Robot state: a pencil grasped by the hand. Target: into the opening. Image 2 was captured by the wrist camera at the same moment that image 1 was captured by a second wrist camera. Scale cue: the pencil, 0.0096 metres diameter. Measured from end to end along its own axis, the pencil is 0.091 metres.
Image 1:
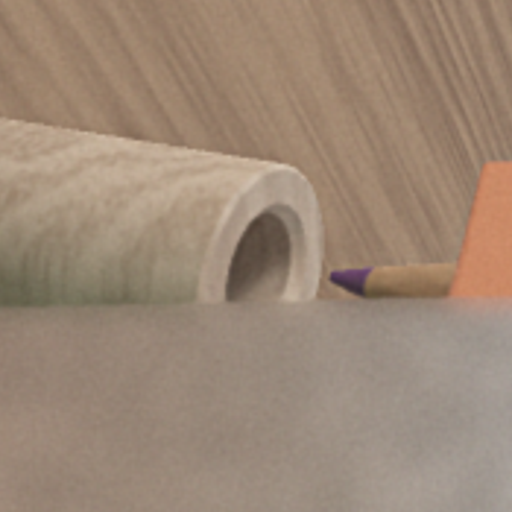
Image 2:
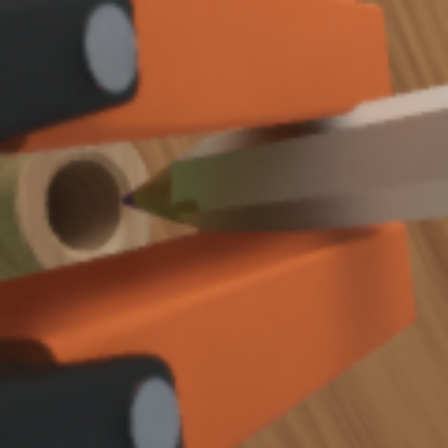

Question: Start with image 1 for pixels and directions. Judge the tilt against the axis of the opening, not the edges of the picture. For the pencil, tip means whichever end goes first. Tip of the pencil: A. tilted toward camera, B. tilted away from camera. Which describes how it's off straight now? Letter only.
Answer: B
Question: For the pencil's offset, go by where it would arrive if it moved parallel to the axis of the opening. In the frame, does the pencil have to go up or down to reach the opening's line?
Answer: It has to go down in the frame.
